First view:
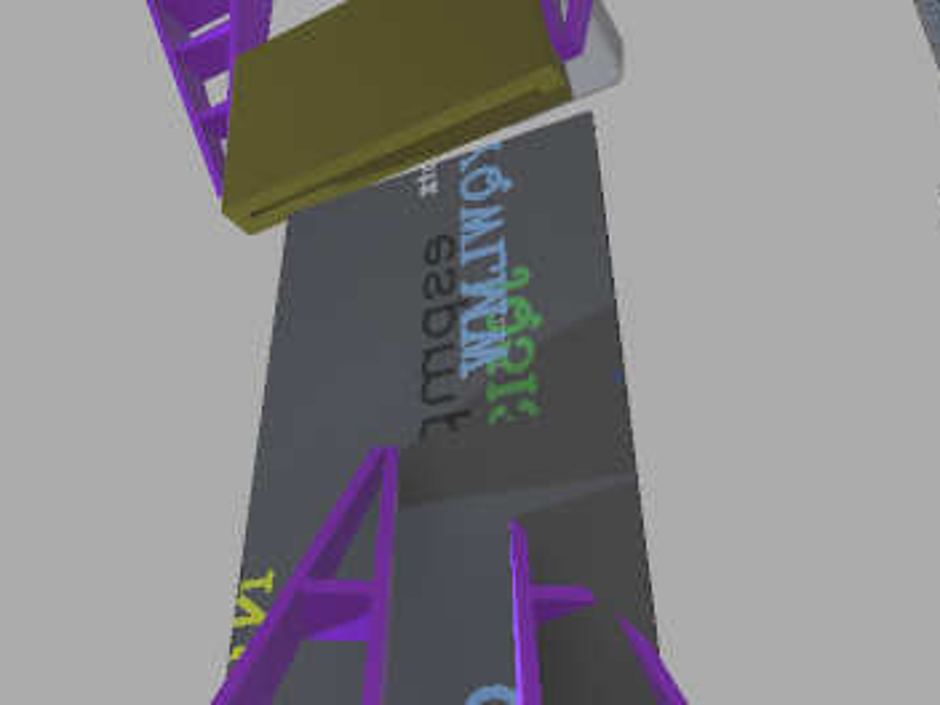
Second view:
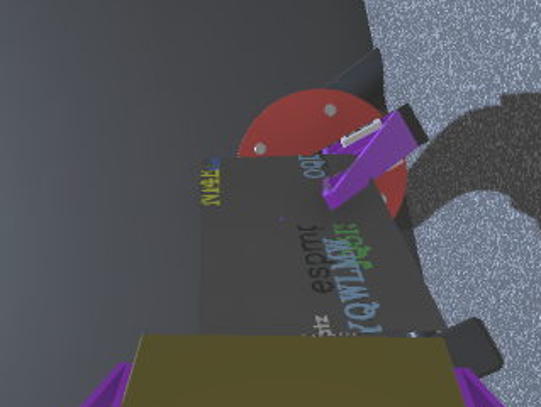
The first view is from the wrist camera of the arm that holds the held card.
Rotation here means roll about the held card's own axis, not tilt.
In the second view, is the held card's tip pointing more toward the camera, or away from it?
toward

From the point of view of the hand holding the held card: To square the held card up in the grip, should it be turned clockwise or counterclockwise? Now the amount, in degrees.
clockwise, 30 degrees

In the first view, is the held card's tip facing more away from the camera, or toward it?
away

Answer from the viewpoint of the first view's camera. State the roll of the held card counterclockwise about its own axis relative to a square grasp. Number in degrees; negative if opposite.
30

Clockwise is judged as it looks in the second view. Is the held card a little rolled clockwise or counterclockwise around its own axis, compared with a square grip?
clockwise

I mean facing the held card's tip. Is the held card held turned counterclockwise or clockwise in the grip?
clockwise
